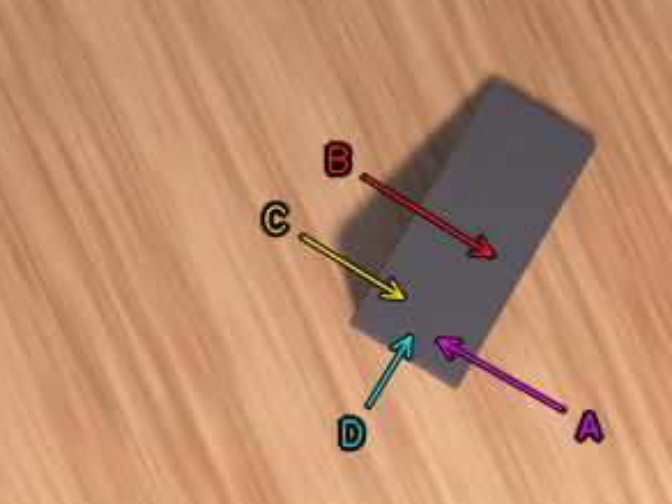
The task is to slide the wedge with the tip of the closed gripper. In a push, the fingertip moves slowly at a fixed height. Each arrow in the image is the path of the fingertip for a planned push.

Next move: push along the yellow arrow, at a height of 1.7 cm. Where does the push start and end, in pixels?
From [302, 236] to [402, 297]

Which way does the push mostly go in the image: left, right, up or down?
right

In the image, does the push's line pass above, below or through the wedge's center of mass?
Below it

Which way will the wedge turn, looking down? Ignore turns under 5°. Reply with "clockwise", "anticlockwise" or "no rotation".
anticlockwise
